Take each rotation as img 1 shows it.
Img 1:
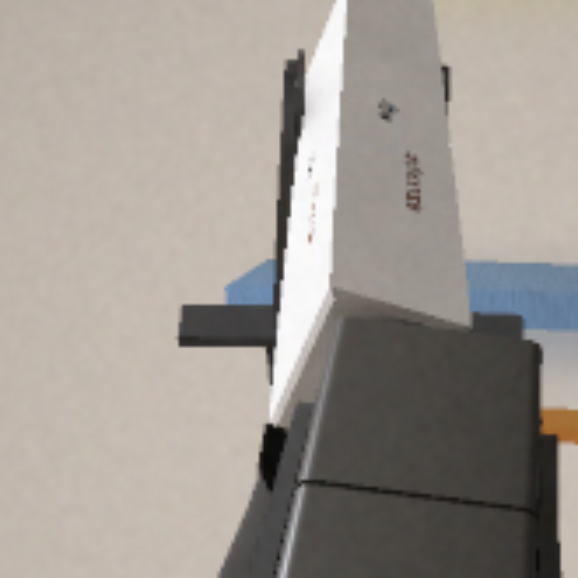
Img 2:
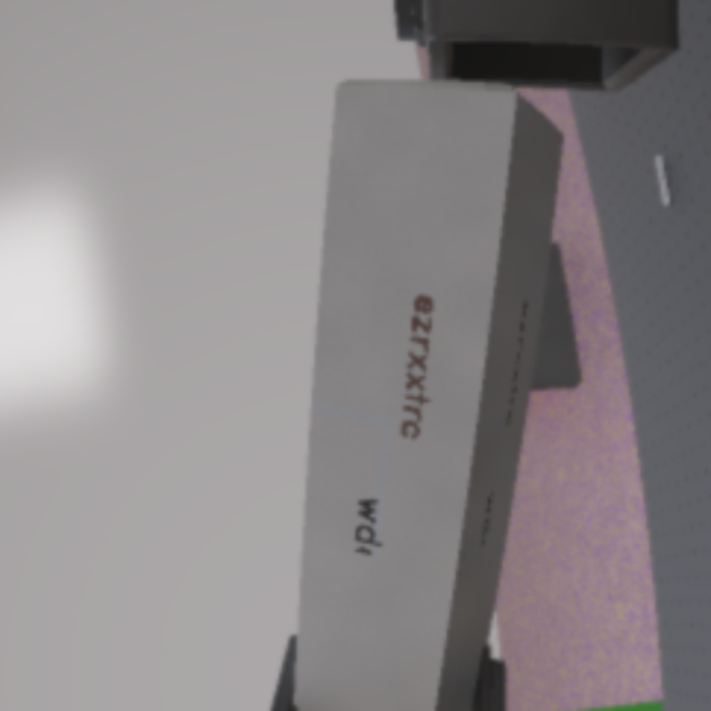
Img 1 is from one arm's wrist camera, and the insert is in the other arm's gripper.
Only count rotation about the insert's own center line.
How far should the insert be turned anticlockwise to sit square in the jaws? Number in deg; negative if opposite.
18
